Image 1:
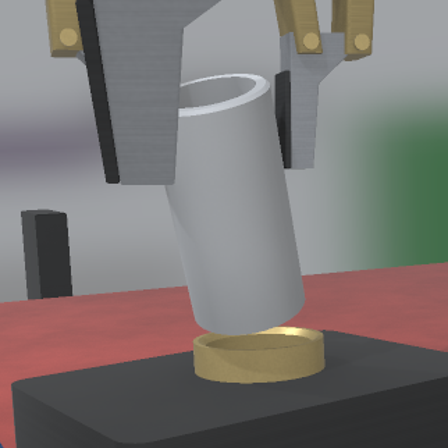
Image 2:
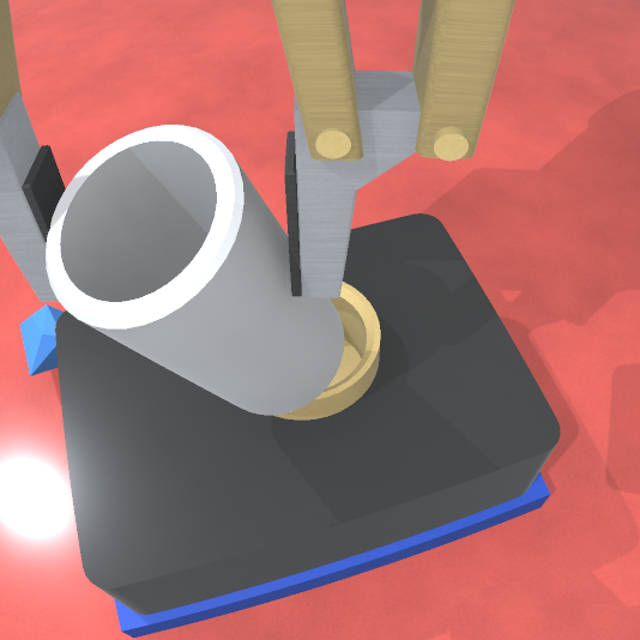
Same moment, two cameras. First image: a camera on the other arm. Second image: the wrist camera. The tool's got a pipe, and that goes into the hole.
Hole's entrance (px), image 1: (258,337)
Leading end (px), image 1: (249,305)
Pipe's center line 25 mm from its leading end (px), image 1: (234,231)
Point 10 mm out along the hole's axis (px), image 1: (256,306)
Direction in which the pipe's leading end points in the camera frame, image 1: [0.18, 0.88, 0.43]
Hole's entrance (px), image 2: (301,333)
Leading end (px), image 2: (274,344)
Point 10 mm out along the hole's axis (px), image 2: (299,309)
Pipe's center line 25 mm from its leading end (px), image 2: (236,310)
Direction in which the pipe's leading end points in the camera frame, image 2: [0.25, 0.26, 0.93]
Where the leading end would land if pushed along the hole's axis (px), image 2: (279,372)
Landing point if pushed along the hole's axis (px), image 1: (251,345)
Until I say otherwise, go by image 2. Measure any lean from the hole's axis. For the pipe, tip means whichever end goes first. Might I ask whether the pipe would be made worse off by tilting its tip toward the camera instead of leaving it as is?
No
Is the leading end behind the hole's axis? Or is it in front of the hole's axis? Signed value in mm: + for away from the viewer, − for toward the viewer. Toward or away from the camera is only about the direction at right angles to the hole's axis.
-11.4
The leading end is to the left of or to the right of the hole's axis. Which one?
Left
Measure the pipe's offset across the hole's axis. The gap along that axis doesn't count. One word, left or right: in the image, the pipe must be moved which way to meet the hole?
right
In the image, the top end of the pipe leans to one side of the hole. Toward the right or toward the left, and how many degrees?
Toward the left, 14.3°
